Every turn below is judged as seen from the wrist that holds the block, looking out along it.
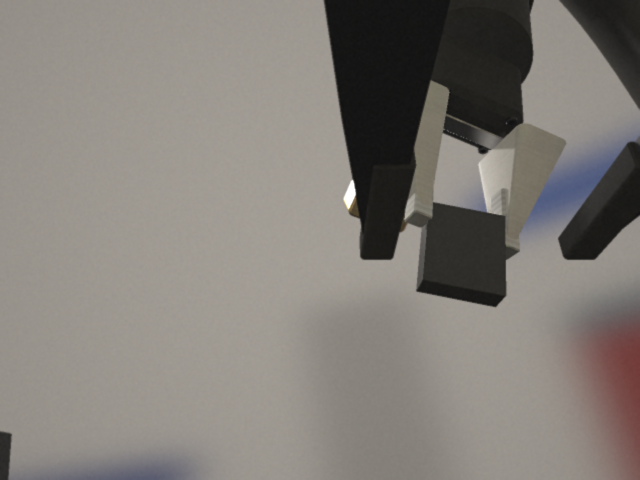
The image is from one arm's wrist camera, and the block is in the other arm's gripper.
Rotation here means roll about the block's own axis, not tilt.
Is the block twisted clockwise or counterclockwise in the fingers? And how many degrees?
Clockwise, 16 degrees
